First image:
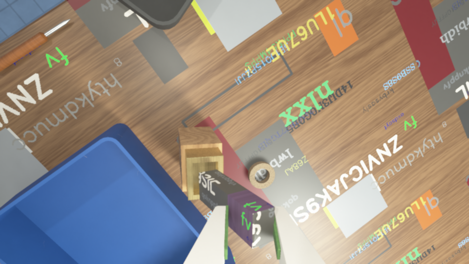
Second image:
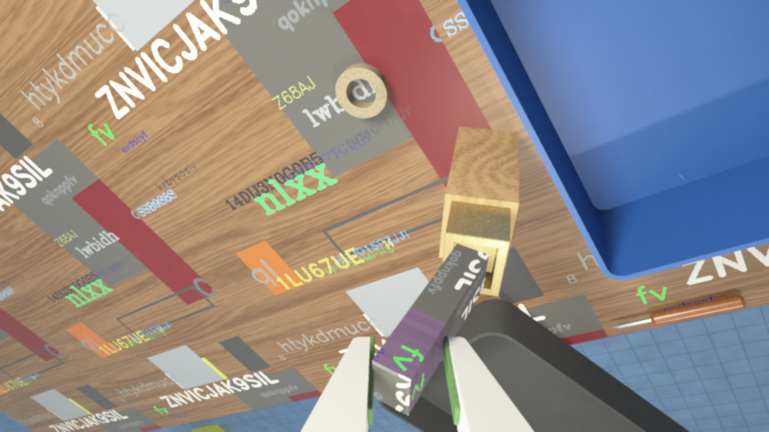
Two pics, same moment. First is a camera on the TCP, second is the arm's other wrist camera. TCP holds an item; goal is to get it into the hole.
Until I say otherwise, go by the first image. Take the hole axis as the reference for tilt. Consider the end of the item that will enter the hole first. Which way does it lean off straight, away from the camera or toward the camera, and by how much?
Toward the camera, 5.3°
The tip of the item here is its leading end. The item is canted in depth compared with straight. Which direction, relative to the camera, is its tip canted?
Toward the camera
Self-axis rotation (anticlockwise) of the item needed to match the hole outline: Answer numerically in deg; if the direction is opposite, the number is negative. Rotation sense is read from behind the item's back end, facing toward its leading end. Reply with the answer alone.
-0.2
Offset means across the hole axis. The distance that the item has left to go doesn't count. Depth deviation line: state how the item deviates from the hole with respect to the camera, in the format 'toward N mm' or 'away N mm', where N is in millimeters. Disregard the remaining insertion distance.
away 3 mm
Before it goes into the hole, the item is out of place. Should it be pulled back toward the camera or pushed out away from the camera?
Pulled back
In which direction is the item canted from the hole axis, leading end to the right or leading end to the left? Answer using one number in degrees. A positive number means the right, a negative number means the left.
-17.7
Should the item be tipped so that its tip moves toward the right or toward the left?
Its tip should move toward the right.
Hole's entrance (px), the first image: [205, 178]
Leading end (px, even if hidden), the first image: [207, 183]
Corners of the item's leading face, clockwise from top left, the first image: [199, 173], [215, 170], [215, 194], [200, 197]
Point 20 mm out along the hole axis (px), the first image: [209, 191]
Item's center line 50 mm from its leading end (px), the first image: [252, 218]
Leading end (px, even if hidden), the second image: [470, 265]
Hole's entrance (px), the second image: [472, 266]
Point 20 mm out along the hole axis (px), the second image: [468, 305]
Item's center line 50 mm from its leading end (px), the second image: [406, 364]
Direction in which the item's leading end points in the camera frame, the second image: [0.51, -0.52, 0.68]
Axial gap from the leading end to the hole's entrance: 3 mm
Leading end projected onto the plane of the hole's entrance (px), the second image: [471, 260]
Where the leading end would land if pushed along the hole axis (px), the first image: [207, 182]
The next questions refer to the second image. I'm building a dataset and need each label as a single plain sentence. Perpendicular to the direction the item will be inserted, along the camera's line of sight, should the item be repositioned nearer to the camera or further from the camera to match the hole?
It should be repositioned further from the camera.
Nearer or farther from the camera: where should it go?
farther
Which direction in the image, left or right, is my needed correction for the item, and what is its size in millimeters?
Right, 1 mm
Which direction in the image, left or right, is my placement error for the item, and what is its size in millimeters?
Left, 1 mm
